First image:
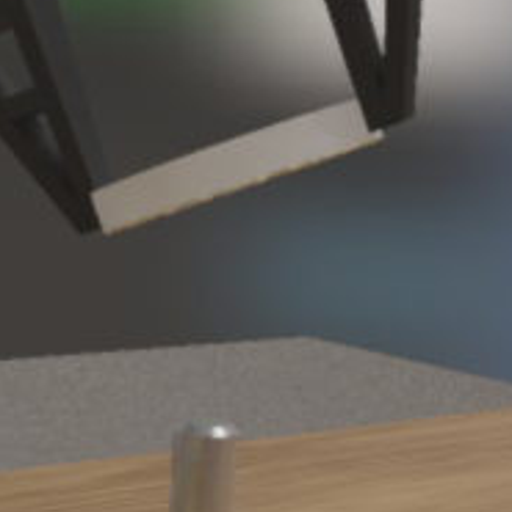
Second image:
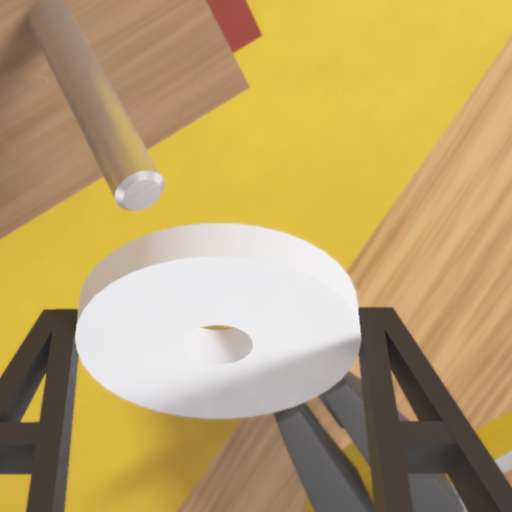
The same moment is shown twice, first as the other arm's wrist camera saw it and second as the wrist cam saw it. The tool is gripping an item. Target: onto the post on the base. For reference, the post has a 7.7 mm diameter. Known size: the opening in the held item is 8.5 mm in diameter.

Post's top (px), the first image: (206, 422)
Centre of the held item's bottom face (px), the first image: (242, 187)
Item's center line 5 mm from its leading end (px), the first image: (229, 146)
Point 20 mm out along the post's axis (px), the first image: (218, 257)
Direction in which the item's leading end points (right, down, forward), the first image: [0.32, 0.94, 0.13]
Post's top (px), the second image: (142, 195)
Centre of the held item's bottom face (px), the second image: (217, 310)
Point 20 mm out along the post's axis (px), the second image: (192, 291)
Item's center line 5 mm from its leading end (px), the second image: (217, 344)
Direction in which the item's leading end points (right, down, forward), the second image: [0.01, -0.70, 0.72]
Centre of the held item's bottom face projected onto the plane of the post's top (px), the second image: (142, 170)
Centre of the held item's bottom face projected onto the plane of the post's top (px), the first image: (224, 416)
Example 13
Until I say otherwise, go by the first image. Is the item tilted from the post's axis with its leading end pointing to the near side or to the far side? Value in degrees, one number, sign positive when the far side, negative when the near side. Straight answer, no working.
-4
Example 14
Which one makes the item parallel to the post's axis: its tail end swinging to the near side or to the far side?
Near side
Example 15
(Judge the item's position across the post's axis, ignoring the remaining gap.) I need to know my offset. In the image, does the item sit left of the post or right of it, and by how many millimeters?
Right of it, 2.1 mm
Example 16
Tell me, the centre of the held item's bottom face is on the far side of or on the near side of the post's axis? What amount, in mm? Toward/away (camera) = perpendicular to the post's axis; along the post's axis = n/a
4.2 mm to the far side
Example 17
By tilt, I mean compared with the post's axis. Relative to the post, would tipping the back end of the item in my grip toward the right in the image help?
Yes
